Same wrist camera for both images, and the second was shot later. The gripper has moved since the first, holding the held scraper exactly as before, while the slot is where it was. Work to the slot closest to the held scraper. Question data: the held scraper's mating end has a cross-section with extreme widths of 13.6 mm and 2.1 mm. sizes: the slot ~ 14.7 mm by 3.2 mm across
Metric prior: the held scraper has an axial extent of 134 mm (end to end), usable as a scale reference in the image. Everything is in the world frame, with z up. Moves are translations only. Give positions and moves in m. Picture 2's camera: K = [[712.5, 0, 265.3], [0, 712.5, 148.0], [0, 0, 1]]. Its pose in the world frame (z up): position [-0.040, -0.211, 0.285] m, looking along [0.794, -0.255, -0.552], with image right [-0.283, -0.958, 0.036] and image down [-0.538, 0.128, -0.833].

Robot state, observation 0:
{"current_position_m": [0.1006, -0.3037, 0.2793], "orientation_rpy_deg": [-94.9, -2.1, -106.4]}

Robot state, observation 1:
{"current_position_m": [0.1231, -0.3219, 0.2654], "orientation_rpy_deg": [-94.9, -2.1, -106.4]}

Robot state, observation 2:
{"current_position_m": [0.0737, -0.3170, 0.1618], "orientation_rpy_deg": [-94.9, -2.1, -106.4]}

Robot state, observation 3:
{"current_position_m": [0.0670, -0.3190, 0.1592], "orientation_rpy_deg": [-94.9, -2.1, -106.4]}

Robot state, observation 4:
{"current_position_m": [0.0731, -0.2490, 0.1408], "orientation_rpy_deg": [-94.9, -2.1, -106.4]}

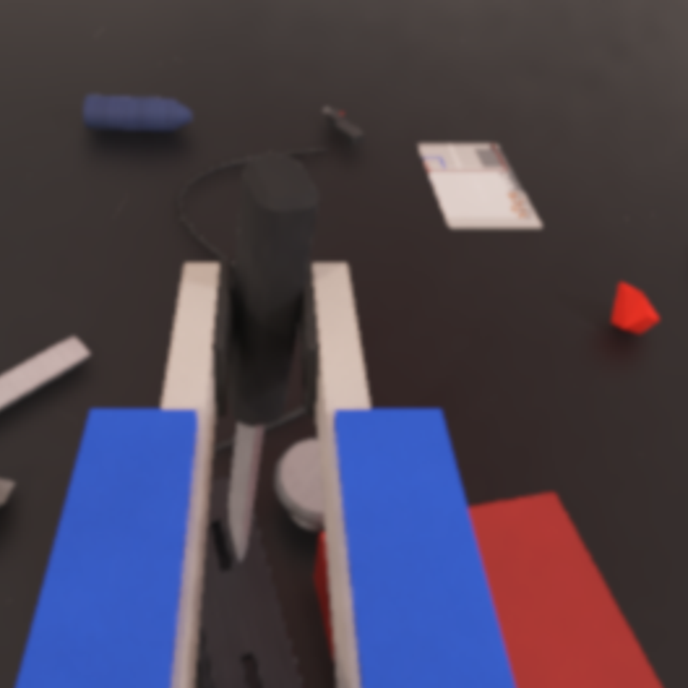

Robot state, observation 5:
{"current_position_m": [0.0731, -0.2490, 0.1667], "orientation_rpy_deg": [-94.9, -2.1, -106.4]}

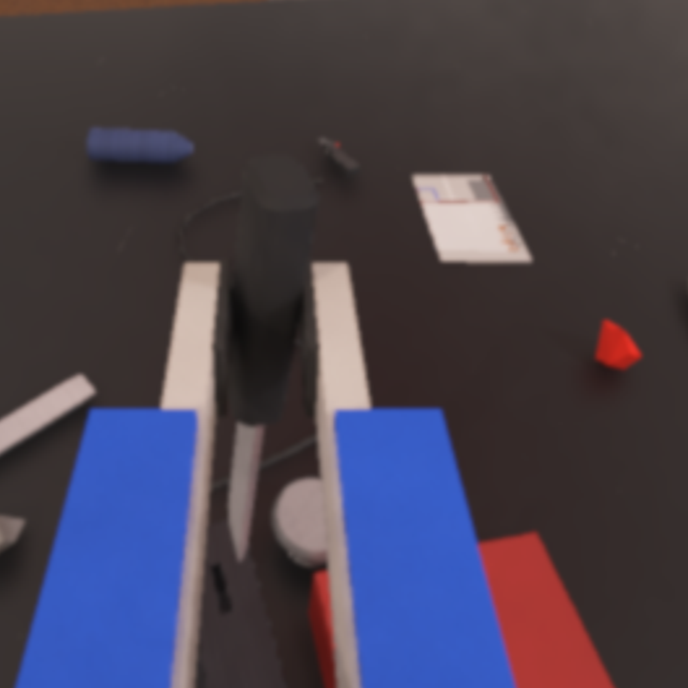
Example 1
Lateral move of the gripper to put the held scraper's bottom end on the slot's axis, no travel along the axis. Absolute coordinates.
[0.0731, -0.2446, 0.1667]

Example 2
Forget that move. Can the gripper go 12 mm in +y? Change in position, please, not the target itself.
[0.0000, 0.0120, 0.0000]

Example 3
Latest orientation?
[-94.9, -2.1, -106.4]
